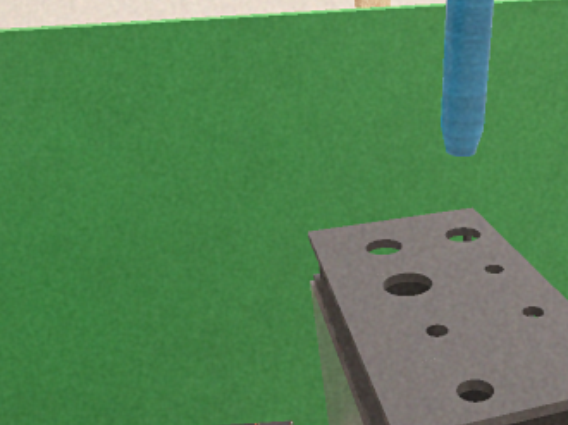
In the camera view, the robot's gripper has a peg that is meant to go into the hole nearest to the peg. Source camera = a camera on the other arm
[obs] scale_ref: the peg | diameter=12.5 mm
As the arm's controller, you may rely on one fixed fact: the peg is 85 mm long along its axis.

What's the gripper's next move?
Swing the peg's top 4 degrees to the left and 3 degrees further from the camera, pivoting on its tip. Shift the peg 4.7 mm to the right and 2.5 mm nearer to the camera. Then slide it straight in.
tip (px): (460, 151)
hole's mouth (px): (475, 390)
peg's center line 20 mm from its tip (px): (464, 82)
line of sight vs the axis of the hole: 53 degrees
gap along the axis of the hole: 86.0 mm
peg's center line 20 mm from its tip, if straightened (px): (460, 81)
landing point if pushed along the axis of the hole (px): (461, 386)
